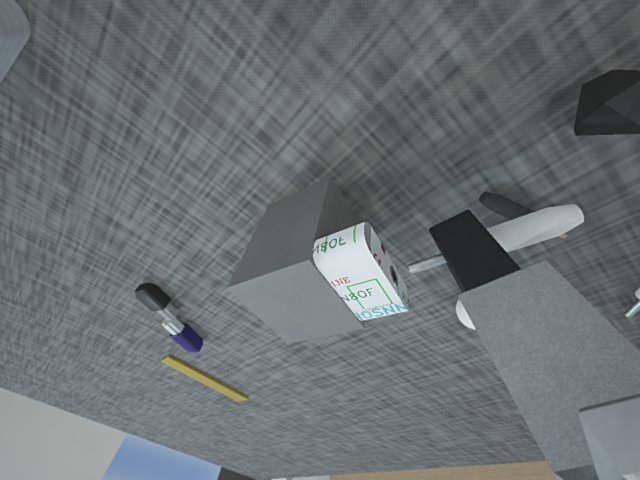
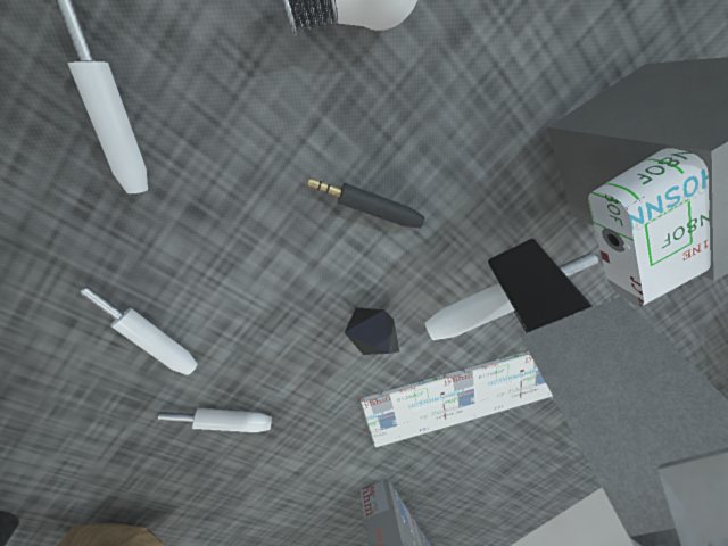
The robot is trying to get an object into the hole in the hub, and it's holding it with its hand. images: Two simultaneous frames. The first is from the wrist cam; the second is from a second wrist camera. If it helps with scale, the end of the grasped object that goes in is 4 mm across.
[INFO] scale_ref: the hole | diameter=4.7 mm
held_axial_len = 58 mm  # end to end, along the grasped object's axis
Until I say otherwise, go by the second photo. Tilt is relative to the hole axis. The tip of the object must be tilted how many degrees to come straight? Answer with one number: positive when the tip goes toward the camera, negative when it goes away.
-3°

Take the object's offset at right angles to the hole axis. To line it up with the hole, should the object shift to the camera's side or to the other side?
the camera's side

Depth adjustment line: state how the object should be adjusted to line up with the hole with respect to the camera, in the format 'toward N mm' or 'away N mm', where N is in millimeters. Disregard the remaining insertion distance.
toward 0.8 mm

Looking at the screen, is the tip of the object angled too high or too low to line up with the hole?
Too low

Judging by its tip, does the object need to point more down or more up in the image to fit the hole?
up

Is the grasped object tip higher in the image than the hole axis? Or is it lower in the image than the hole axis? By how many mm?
lower, 1.7 mm

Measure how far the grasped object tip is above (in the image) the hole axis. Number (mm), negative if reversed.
-1.7
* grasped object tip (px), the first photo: (408, 269)
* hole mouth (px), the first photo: (393, 275)
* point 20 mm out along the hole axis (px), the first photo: (443, 262)
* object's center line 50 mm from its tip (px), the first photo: (550, 222)
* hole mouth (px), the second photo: (613, 239)
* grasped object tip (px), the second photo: (595, 256)
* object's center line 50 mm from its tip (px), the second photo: (449, 322)
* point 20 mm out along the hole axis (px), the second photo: (555, 273)
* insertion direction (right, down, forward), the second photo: [0.84, -0.53, -0.13]
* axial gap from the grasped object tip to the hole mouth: 6.8 mm
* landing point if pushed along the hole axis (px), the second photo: (616, 245)
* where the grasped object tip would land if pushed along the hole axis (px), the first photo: (392, 274)

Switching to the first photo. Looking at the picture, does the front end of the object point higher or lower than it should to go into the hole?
lower

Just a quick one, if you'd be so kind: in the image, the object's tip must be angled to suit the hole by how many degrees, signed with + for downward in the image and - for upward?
-3°
